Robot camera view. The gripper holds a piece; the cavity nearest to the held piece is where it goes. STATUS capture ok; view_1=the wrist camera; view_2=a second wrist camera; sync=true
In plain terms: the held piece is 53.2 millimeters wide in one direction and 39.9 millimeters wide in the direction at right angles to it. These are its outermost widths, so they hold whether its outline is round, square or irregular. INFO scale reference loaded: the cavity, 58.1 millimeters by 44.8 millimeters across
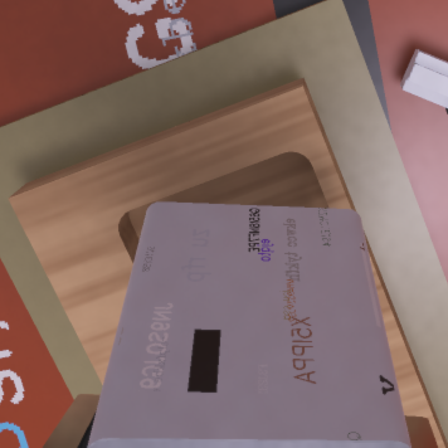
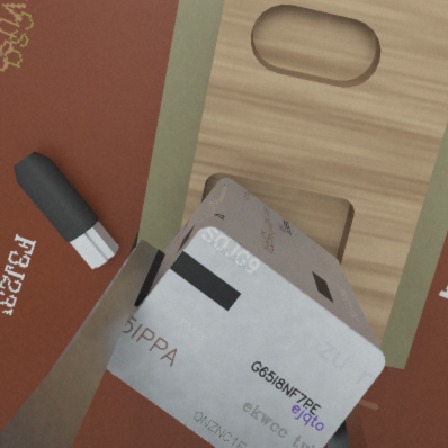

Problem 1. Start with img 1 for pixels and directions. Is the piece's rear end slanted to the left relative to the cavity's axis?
no
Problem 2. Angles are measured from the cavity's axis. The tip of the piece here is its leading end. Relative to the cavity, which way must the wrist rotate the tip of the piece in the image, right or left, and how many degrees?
Right, 6 degrees
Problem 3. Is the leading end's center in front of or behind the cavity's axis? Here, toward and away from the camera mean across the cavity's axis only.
in front
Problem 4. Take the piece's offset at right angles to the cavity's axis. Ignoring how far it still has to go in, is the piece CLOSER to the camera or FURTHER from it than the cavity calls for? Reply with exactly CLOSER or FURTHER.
CLOSER
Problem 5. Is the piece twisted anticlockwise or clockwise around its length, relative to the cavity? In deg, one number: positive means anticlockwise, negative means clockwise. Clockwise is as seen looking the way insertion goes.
-26
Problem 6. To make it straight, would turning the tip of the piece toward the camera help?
No
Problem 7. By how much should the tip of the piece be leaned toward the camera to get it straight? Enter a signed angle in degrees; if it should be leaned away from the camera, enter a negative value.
-11°
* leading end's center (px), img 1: x=251, y=271
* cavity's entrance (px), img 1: x=237, y=252
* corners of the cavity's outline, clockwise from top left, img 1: x=111, y=217, x=304, y=145, x=360, y=285, x=175, y=351
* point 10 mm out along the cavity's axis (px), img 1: x=233, y=266
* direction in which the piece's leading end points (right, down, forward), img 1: [-0.07, -0.44, 0.90]
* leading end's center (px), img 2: x=249, y=263
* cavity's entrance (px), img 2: x=270, y=238
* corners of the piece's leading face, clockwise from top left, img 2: x=224, y=173, x=343, y=263, x=275, y=352, x=154, y=264
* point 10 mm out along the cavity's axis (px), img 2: x=269, y=251
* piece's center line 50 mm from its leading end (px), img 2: x=247, y=319
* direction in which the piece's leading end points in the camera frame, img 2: [-0.06, -0.03, 1.00]
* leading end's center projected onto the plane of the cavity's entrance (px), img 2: x=253, y=237
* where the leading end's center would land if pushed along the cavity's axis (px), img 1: x=257, y=241
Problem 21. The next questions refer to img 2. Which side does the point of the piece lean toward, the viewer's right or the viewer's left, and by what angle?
The viewer's left, 2°
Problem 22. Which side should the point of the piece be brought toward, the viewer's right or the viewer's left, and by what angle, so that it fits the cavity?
The viewer's right, 2°
